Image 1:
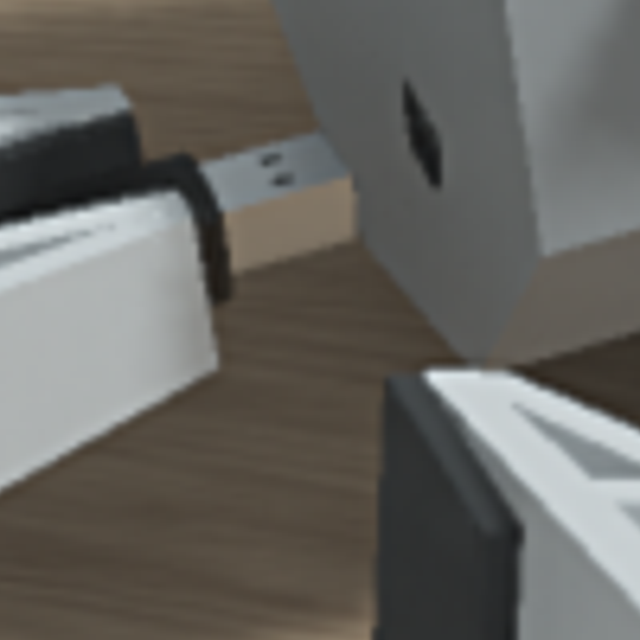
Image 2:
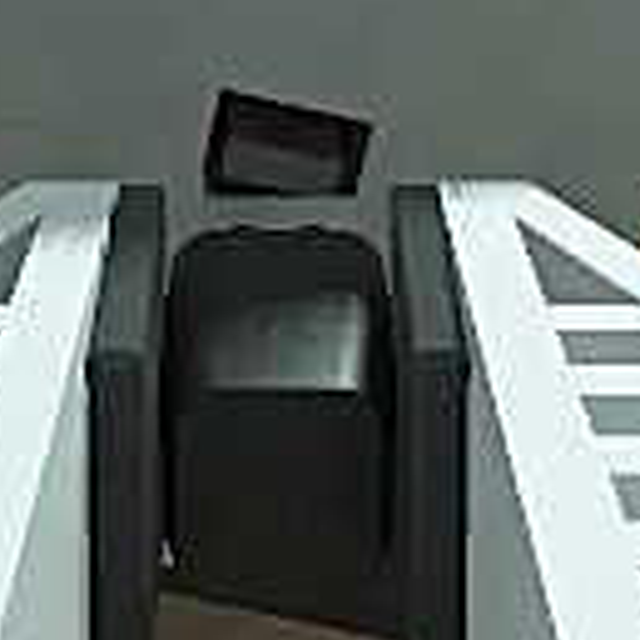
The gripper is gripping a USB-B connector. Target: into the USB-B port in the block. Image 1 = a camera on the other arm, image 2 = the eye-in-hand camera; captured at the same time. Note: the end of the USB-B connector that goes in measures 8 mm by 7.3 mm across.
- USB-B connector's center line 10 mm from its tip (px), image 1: (234, 218)
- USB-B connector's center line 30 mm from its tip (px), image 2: (277, 495)
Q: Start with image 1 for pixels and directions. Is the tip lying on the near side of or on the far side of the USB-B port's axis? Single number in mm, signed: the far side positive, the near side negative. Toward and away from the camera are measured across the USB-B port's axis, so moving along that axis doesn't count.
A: +2
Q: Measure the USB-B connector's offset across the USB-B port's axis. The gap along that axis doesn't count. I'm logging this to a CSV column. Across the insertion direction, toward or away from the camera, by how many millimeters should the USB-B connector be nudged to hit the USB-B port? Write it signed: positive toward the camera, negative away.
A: 2
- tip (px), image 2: (277, 263)
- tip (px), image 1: (342, 186)
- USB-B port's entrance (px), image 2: (280, 173)
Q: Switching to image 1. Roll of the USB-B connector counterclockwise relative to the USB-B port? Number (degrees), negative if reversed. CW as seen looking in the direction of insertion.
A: +13.4
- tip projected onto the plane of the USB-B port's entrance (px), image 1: (425, 163)
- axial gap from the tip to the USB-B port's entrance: 8 mm
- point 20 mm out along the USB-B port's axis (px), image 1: (204, 202)
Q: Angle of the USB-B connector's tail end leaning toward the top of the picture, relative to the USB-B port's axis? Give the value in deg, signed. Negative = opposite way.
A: 0.0
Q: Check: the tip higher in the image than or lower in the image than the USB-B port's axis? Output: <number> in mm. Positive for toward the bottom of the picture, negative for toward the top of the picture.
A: +2
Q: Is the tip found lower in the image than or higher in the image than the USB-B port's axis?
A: lower
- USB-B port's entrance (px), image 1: (422, 139)
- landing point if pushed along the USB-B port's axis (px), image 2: (277, 218)
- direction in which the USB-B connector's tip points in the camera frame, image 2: [0.00, -0.22, 0.98]
